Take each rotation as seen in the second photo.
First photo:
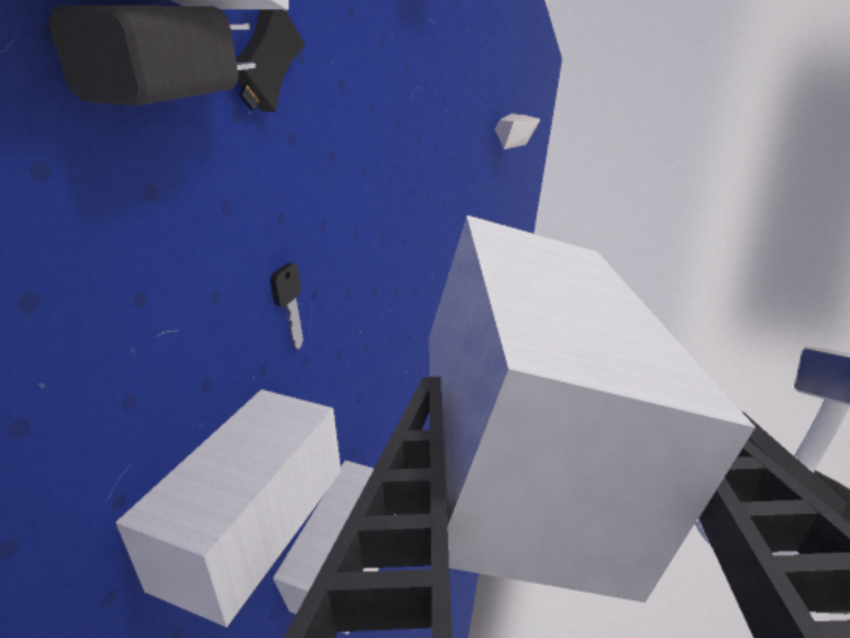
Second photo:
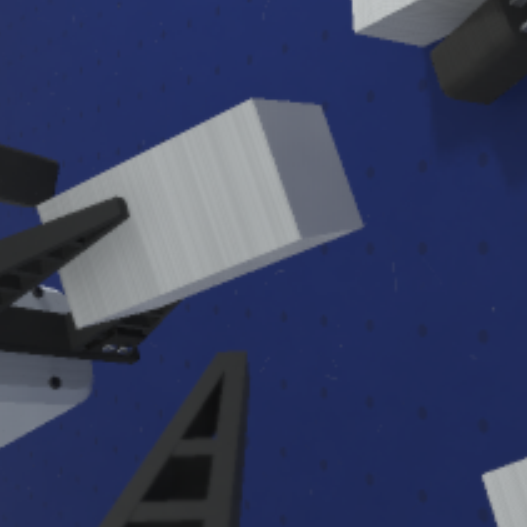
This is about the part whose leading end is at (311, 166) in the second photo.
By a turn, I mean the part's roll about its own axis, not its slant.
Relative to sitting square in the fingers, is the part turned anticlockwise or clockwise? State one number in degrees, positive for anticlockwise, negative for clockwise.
17
